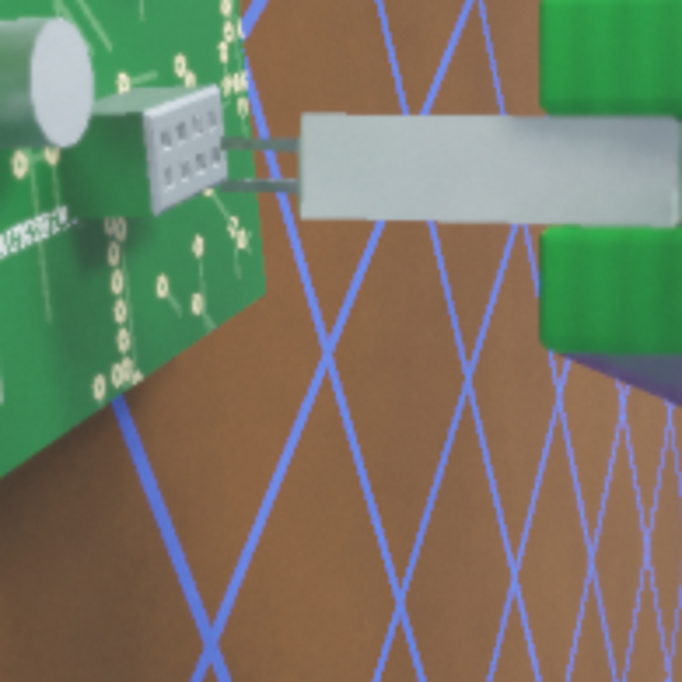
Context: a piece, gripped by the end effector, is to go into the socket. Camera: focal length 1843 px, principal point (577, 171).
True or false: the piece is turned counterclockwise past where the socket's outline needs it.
False
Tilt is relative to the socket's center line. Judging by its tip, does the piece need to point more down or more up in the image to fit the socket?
down
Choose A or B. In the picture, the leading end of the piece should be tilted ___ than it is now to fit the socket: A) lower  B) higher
A
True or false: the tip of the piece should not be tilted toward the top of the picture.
True
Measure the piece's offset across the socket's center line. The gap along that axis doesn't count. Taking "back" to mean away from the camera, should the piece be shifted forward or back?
back
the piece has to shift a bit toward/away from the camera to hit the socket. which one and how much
away, 7 mm
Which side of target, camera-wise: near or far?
Near.
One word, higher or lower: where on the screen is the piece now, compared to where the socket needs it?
lower
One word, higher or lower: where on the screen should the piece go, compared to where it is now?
higher
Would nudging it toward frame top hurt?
No
